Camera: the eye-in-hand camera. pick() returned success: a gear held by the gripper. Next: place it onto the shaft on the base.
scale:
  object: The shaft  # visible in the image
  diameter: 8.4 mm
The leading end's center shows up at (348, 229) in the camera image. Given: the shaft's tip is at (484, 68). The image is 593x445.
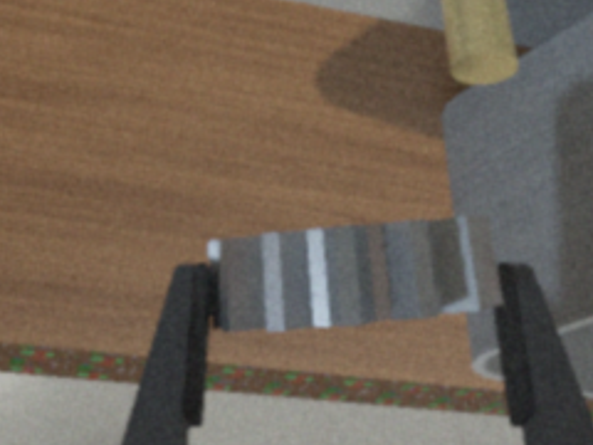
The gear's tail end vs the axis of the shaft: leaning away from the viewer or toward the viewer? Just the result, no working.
away

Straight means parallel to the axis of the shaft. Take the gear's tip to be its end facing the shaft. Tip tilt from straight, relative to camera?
18° toward the camera.

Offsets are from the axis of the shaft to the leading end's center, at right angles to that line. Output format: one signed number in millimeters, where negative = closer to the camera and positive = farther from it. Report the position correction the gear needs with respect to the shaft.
-15

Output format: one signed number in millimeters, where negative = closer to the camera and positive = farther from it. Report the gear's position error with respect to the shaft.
15

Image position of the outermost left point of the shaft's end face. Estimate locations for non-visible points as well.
(450, 70)

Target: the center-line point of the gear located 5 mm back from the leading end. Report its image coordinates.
(352, 273)

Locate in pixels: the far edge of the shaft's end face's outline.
(484, 84)

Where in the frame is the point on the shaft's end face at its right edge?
(518, 66)

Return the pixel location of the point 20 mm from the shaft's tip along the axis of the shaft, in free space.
(513, 238)

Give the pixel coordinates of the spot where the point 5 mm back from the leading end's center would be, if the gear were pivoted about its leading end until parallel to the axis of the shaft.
(350, 272)

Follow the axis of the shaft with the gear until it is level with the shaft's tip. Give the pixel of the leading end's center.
(344, 129)

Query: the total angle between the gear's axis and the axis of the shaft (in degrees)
18

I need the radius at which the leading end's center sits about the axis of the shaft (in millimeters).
24
